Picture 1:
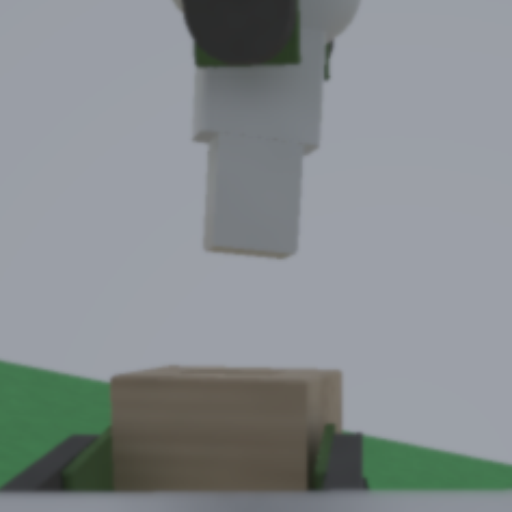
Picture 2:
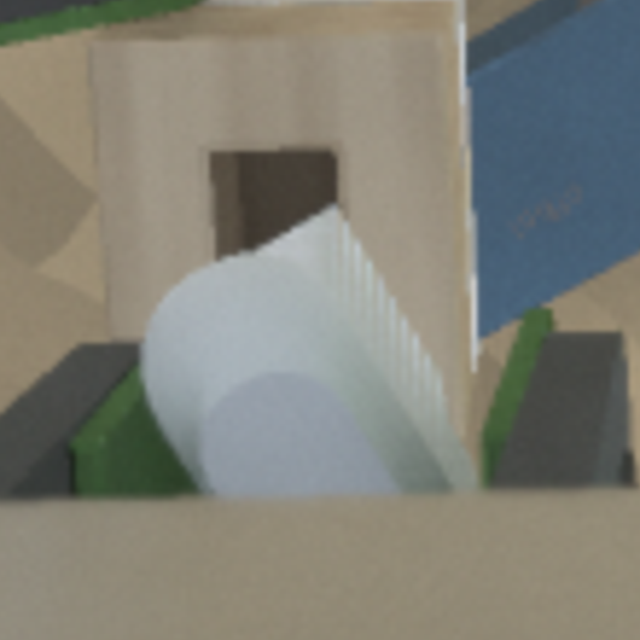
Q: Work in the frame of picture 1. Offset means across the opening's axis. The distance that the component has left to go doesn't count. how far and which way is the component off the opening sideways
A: 2.3 mm right
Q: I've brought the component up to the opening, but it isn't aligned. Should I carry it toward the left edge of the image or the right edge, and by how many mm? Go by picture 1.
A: The left edge, 2.3 mm
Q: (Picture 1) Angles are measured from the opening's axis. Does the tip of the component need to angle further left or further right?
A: Further right
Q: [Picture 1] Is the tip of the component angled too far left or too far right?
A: Too far left
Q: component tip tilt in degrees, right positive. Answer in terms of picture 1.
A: -3
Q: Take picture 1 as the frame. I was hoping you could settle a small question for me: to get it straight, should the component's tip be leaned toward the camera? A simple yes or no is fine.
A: No
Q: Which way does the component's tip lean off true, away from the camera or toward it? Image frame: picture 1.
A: Toward
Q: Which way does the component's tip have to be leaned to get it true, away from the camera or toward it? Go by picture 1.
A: Away
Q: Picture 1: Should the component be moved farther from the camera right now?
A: No
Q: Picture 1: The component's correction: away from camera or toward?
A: Toward the camera.
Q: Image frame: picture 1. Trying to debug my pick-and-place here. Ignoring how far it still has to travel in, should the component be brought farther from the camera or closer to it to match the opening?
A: Closer
